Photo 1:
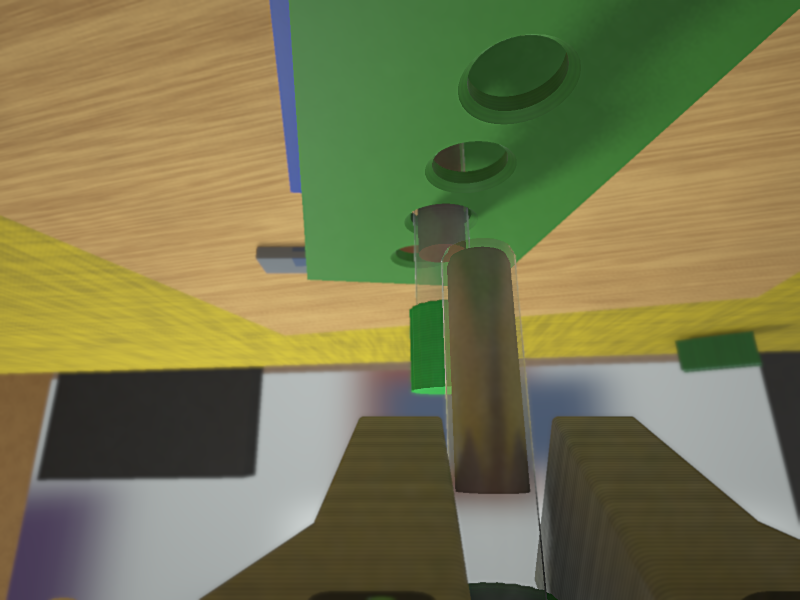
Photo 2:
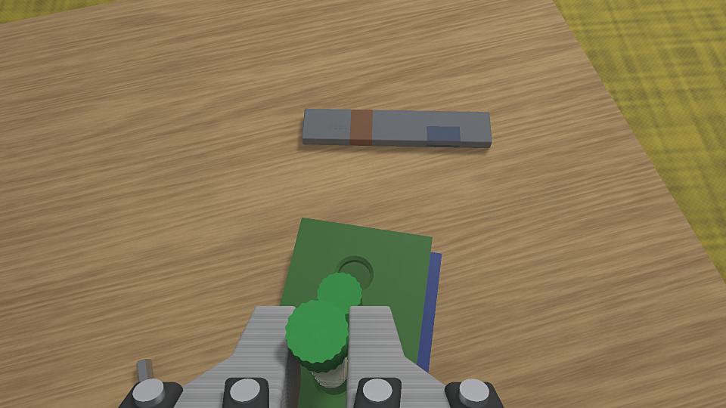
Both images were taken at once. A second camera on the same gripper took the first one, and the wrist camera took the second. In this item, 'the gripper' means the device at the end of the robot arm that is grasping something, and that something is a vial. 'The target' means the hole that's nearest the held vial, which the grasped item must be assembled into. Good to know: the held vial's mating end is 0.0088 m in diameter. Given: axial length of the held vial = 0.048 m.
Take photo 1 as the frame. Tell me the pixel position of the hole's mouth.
(470, 169)
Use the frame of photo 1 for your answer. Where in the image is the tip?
(477, 253)
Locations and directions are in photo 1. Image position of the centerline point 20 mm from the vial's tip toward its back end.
(488, 424)
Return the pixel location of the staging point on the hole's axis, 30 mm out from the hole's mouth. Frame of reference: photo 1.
(487, 406)
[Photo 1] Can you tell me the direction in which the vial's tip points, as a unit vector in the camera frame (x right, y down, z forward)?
[0.00, -0.94, 0.33]
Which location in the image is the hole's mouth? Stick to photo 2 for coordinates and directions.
(334, 375)
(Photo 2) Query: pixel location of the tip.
(331, 370)
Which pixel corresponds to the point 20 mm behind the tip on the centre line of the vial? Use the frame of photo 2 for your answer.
(326, 357)
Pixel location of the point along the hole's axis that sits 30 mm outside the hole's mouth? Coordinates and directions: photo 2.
(326, 352)
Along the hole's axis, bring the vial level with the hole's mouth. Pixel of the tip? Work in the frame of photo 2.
(334, 378)
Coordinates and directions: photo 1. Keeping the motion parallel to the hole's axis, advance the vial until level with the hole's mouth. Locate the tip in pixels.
(471, 166)
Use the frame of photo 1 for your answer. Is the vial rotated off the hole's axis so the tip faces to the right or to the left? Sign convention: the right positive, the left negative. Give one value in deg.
1
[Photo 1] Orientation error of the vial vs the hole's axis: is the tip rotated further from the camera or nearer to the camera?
Further
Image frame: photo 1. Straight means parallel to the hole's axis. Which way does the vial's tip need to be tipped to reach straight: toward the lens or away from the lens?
Toward the lens, by 2°.
